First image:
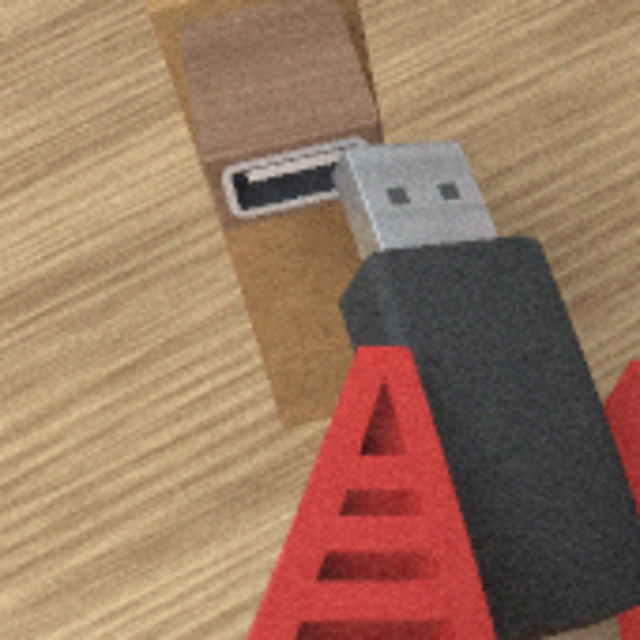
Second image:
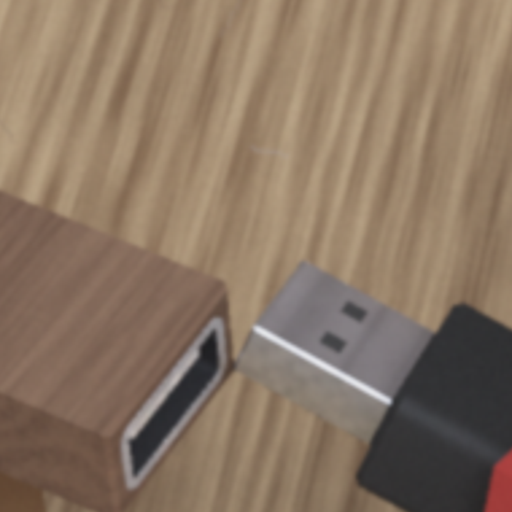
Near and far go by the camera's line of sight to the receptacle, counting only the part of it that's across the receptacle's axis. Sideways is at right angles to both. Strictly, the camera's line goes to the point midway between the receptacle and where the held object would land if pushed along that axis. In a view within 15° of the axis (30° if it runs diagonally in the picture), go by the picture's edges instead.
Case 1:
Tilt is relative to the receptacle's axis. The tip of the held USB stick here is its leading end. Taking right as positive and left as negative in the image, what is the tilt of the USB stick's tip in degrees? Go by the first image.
-4°
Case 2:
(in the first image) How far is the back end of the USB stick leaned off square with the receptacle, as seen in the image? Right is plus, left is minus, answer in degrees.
4°
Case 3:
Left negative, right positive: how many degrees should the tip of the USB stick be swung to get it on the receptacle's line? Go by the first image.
4°
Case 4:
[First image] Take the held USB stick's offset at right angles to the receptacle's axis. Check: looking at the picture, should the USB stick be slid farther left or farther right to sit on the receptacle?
Farther left
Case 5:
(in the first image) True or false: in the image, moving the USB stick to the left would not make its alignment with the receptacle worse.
True
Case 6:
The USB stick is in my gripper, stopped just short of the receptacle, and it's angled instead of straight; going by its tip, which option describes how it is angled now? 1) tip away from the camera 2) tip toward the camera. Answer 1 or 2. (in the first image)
2
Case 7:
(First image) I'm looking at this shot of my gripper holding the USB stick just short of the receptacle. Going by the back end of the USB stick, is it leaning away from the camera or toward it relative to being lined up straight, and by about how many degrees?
Away from the camera, 18°
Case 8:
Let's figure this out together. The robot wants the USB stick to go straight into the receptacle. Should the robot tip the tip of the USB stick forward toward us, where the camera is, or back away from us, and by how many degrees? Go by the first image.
Back away from us, 18 degrees.
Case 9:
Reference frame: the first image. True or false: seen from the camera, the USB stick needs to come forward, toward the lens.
False
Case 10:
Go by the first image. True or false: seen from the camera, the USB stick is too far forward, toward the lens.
True
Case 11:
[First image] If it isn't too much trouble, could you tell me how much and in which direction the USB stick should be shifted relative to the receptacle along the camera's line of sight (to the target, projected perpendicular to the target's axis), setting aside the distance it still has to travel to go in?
1.9 mm away from the camera
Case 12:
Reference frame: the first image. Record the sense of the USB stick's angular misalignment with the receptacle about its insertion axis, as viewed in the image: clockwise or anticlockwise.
clockwise
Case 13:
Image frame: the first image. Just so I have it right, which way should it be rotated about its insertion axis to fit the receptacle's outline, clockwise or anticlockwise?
Anticlockwise
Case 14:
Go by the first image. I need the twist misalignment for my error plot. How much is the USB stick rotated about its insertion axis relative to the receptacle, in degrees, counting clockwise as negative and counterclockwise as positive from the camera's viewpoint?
-22°
